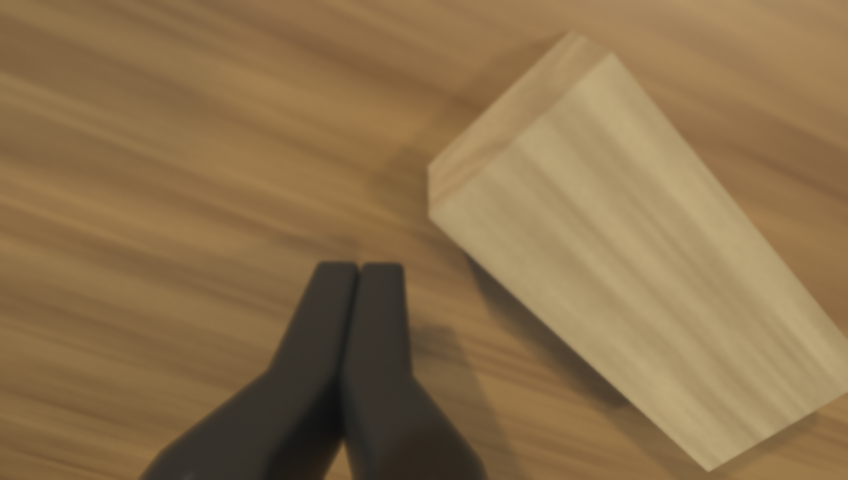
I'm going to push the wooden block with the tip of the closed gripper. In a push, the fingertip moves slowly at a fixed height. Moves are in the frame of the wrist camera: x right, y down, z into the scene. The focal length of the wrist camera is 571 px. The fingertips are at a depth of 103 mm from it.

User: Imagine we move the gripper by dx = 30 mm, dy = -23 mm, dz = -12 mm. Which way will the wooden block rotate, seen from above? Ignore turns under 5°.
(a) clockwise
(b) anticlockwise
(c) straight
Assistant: a

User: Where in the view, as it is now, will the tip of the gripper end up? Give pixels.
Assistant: (540, 165)

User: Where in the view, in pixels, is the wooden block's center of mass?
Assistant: (645, 267)
